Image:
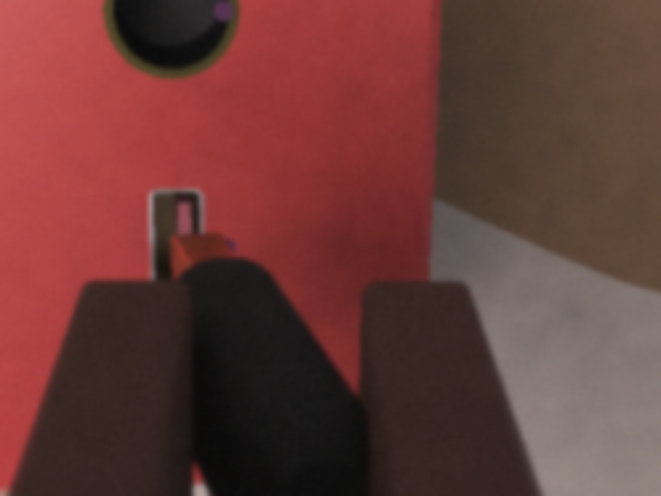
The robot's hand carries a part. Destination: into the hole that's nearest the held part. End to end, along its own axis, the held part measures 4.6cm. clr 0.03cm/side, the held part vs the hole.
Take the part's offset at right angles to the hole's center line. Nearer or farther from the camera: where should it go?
farther
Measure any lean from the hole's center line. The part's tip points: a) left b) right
a
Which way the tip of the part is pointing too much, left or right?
It points too much to the left.
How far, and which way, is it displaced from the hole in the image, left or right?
1.5 mm right
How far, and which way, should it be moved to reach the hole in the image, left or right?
1.5 mm left
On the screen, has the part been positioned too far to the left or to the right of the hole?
It has been positioned too far to the right.
